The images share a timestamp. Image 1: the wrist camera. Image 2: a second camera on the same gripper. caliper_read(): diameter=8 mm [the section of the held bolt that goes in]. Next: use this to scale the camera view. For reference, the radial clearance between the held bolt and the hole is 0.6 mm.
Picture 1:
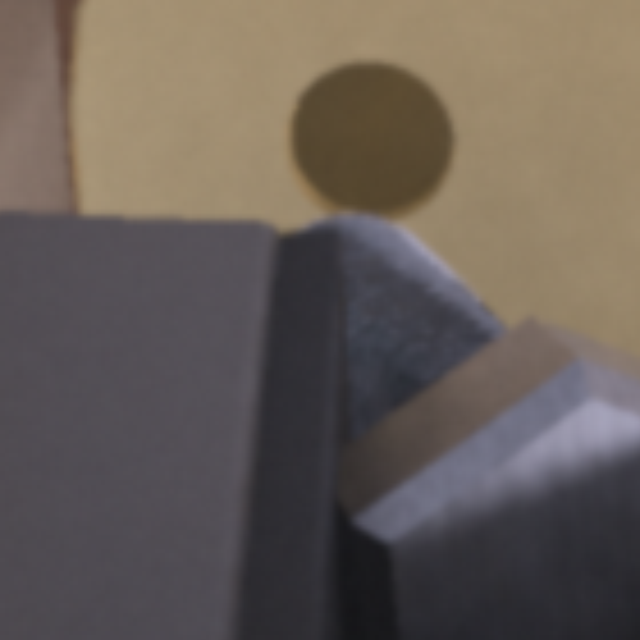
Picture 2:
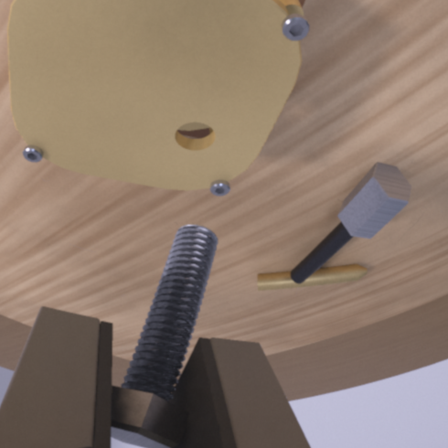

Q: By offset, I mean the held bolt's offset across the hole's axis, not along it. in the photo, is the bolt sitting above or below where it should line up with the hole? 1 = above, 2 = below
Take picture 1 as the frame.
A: 2
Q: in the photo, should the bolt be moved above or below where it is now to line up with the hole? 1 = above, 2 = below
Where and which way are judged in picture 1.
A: 1
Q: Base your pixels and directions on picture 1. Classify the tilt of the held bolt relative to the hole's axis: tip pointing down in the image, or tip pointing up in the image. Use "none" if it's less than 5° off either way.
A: none
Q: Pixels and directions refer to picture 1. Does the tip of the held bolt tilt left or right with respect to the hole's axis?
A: Left
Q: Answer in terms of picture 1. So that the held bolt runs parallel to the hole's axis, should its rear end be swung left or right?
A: Left
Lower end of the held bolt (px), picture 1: (345, 299)
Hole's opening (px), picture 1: (369, 143)
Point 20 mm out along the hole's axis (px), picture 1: (352, 204)
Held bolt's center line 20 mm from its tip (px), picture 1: (453, 433)
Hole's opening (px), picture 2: (195, 136)
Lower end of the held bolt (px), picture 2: (197, 236)
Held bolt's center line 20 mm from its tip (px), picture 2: (166, 334)
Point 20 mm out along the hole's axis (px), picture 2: (193, 209)
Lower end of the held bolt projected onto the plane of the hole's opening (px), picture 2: (199, 128)
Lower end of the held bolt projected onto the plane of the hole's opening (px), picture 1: (370, 193)
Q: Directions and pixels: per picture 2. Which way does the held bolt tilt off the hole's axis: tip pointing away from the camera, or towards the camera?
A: Away
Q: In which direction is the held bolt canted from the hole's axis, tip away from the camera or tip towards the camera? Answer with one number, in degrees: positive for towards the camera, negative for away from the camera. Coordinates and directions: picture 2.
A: -6
